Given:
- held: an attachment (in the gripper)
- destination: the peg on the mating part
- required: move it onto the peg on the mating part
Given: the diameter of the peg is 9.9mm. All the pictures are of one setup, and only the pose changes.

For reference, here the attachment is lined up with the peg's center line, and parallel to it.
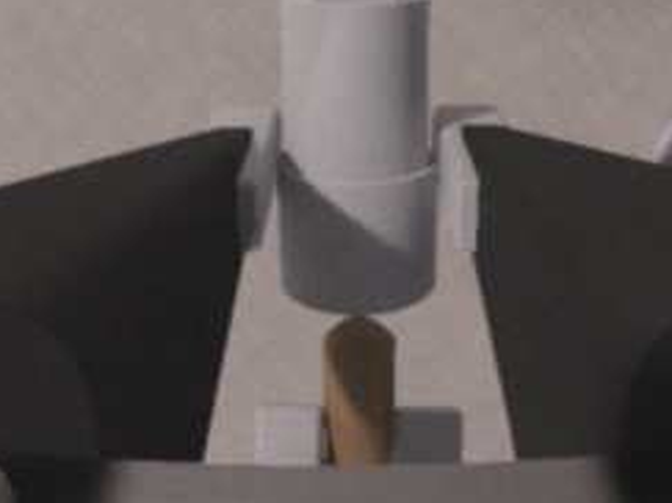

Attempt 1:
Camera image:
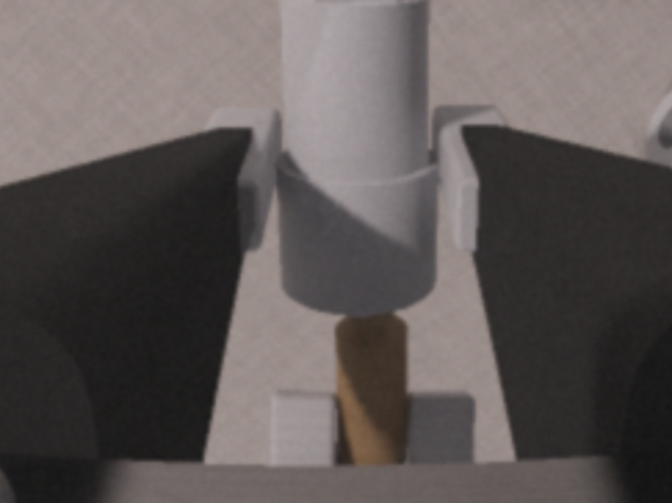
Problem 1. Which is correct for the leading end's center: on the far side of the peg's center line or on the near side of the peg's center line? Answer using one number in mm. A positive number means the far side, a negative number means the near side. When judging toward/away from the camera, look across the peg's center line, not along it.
-1.0

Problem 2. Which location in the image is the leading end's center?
[358, 281]

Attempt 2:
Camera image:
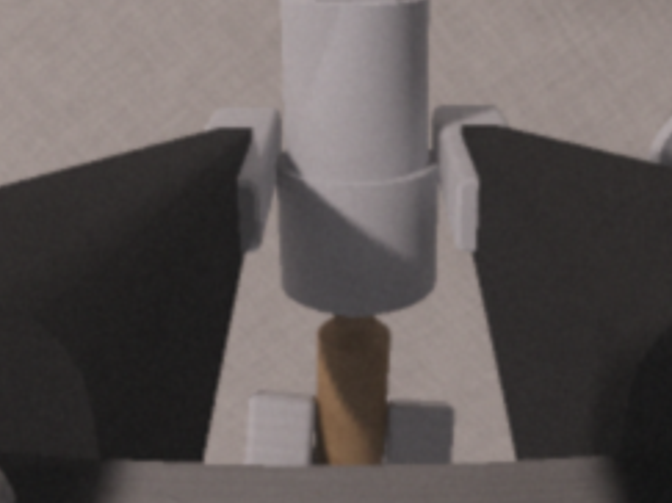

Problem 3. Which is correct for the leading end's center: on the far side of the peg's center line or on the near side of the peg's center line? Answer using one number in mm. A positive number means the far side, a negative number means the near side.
-0.2

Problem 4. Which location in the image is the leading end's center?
[358, 281]

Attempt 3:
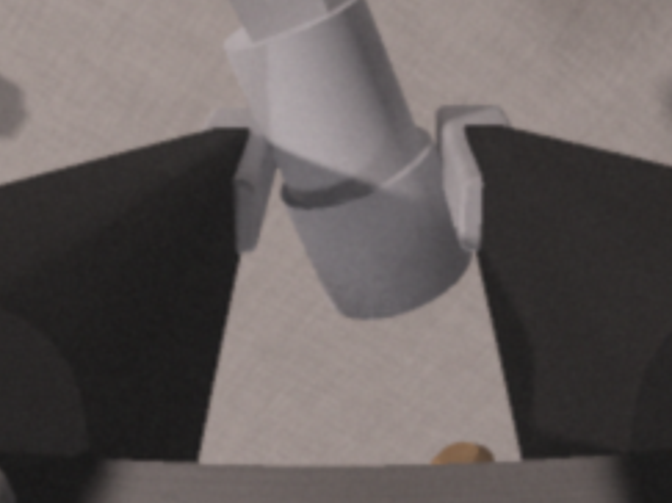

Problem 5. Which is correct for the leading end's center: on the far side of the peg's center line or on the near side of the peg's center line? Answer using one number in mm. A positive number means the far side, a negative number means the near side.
+1.1

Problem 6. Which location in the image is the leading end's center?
[400, 273]

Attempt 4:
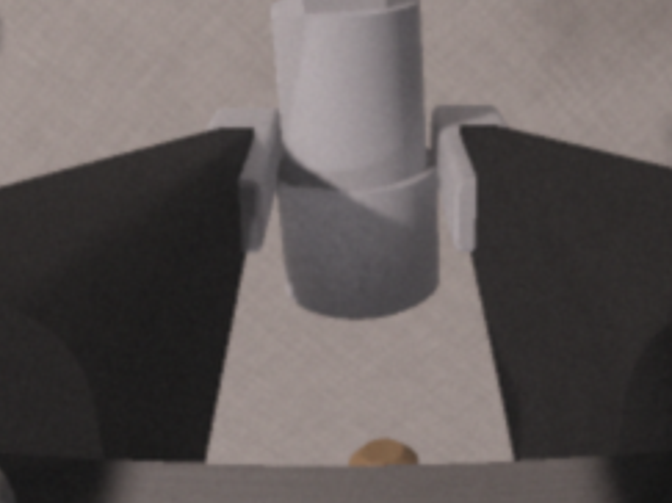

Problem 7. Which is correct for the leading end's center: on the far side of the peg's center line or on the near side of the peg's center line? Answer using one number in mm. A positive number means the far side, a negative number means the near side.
+3.9

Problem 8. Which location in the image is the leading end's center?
[362, 281]

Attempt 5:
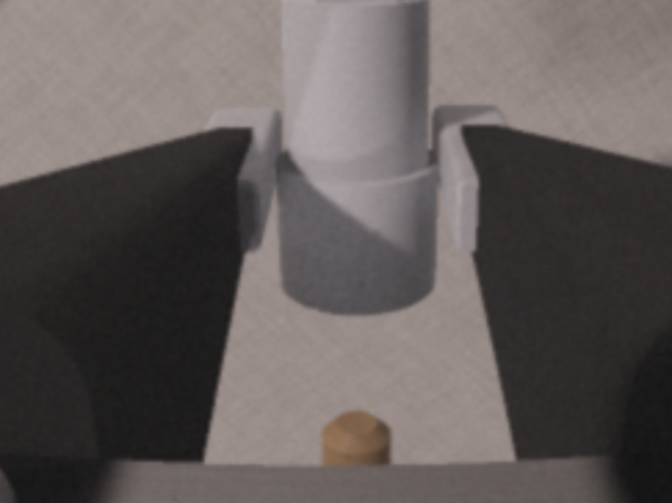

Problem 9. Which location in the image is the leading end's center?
[358, 281]
